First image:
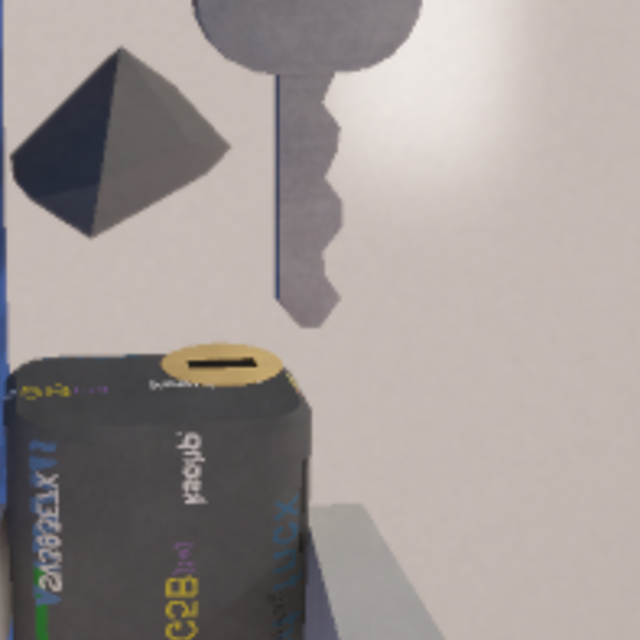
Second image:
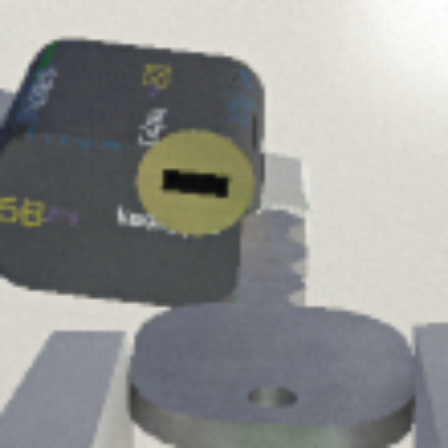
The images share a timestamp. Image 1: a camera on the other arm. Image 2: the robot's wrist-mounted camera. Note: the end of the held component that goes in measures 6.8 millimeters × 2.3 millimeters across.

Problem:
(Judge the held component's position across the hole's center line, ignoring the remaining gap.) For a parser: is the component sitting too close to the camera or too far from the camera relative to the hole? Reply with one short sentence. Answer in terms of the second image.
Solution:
It is too far from the camera.
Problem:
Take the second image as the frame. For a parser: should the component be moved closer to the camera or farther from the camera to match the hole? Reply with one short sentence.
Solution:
It should be moved closer to the camera.
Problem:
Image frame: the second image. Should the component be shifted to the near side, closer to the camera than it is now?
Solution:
Yes
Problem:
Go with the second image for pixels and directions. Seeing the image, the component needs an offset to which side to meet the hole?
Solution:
The left
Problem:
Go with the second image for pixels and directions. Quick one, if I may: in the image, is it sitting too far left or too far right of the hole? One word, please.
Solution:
right
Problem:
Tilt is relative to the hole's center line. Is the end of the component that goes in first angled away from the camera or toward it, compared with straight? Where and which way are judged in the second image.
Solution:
away
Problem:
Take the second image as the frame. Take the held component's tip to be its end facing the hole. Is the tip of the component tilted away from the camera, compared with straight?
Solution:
Yes
